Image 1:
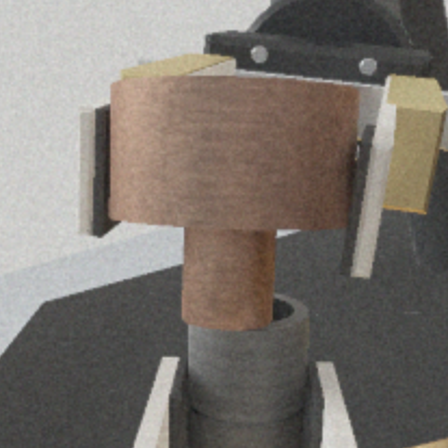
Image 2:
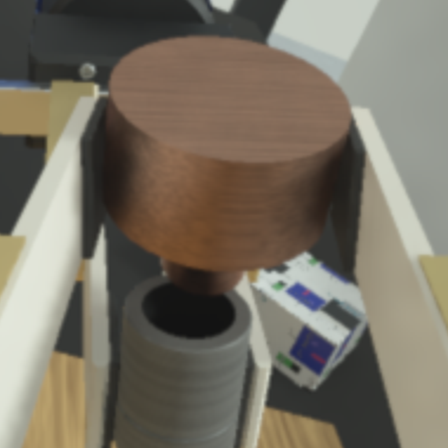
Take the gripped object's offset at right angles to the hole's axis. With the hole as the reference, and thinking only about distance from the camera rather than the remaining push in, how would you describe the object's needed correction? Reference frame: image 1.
Further from the camera
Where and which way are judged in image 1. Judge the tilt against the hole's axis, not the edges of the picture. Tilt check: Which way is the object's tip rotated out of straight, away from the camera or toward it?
The tip is rotated 9° toward the camera.
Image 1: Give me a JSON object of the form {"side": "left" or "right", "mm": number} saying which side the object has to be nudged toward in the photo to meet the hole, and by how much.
{"side": "right", "mm": 4}
